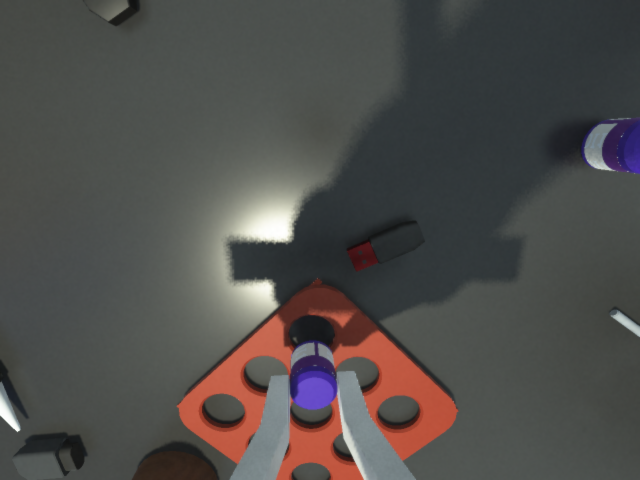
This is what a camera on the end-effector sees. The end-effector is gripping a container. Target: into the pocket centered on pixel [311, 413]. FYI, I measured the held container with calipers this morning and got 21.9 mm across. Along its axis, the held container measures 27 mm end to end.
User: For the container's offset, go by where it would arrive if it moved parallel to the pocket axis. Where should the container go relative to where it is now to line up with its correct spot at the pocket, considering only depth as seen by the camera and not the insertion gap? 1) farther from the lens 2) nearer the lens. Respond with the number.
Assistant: 1
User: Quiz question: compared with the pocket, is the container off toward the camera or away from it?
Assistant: Toward it
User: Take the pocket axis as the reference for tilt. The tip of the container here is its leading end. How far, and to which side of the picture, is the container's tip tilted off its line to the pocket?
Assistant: 3° to the left
